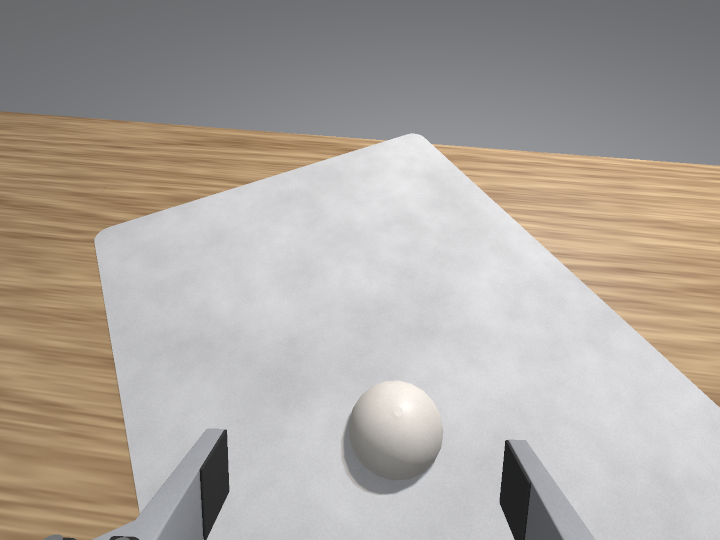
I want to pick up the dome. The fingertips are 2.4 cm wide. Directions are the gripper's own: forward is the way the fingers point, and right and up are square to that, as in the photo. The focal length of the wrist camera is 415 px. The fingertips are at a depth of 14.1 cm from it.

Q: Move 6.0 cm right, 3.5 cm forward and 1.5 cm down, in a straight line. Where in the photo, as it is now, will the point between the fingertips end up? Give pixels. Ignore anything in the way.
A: (506, 449)

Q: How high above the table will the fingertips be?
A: 3.8 cm

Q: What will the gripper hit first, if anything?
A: Nothing

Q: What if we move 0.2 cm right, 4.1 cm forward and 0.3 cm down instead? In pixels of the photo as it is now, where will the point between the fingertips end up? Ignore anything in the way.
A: (369, 412)

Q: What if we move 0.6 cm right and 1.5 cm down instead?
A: (379, 505)

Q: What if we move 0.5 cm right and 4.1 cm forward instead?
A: (377, 405)

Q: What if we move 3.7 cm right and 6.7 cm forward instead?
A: (441, 381)

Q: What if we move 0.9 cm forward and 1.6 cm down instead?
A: (364, 489)

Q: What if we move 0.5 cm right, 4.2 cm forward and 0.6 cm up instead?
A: (376, 391)

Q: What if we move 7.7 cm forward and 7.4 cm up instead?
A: (370, 228)
